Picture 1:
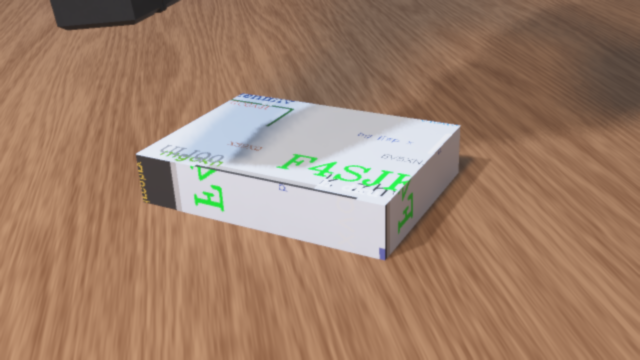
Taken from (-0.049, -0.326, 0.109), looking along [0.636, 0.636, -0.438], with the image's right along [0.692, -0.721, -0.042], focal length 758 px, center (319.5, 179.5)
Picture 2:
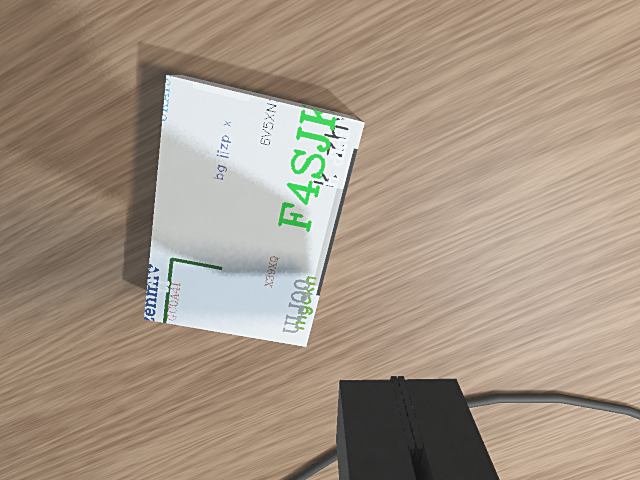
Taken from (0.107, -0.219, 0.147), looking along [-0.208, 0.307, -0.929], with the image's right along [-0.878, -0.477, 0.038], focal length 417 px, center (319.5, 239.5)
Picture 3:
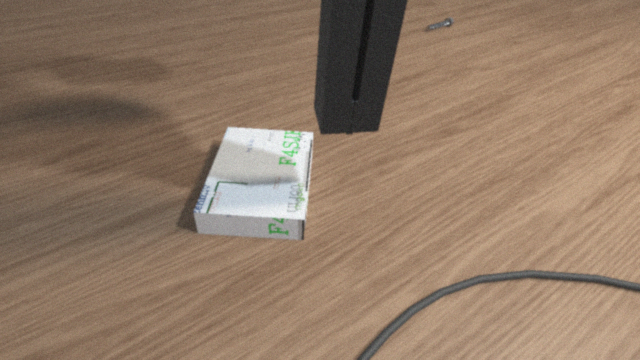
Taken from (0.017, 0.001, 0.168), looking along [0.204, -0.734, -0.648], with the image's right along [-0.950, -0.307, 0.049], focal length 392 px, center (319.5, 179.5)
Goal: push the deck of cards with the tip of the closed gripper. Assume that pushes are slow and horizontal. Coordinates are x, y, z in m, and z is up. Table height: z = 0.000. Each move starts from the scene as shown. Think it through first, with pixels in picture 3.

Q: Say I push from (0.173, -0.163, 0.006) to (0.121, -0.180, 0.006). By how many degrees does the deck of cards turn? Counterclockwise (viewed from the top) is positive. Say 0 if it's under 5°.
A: Center of mass: (261, 177)
Path: (158, 159) to (241, 161)
Looking along the push, its line passes 0.018 m left of the center of mass.
Pushing on the left turns it clockwise.
Answer: -17

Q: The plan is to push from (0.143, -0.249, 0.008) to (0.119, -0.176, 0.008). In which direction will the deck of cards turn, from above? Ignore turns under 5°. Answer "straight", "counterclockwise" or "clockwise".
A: Center of mass: (261, 177)
Path: (255, 105) to (242, 164)
Looking along the push, its line passes 0.014 m right of the center of mass.
Pushing on the right turns it counterclockwise.
Answer: counterclockwise
